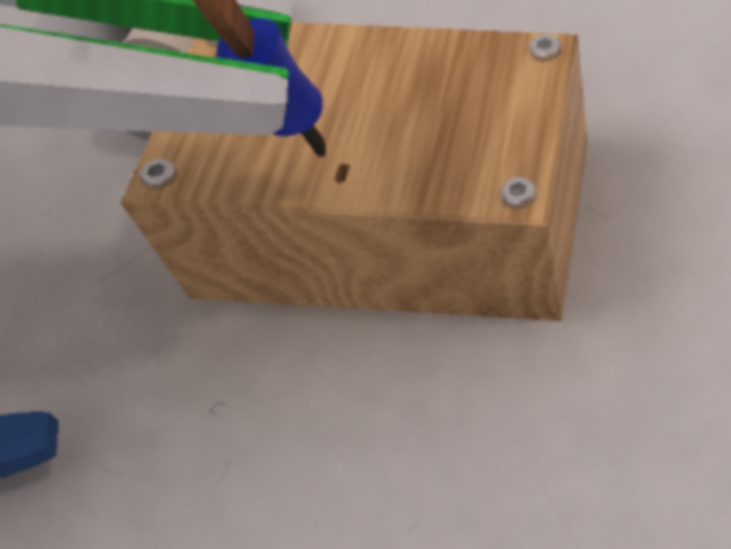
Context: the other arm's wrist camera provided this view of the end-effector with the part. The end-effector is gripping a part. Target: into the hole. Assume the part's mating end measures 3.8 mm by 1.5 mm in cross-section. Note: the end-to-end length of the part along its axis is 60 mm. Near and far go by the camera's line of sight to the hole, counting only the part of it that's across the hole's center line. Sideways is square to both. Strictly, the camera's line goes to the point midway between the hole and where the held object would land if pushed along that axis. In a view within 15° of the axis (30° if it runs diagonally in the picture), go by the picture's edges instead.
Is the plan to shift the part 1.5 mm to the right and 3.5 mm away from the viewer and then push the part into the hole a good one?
No. Tilt the part's tail end 9° to the right, pivoting on its leading end. Roll it 13° clockwise, as seen from its tail end. Then make that move, and push it straight in.
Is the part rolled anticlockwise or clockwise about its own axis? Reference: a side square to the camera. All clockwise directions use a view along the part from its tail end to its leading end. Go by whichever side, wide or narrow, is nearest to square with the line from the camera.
clockwise
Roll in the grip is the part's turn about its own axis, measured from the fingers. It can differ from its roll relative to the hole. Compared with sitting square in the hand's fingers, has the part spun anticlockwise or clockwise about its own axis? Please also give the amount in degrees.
Unclear from this view: probably between 19° clockwise and 10° anticlockwise. I'd look again from closer, or from another side.
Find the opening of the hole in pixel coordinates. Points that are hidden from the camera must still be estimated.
(341, 172)
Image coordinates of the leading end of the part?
(322, 150)
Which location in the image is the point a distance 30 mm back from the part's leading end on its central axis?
(230, 21)
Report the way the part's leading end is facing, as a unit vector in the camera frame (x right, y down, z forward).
[0.16, 0.49, 0.85]
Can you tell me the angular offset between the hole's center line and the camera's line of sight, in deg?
42°
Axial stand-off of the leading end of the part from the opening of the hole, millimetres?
10.4 mm
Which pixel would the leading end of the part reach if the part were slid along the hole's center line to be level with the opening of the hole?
(339, 189)
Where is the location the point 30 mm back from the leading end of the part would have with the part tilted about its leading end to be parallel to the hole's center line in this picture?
(263, 9)
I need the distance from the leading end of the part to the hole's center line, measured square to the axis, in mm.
3.8 mm
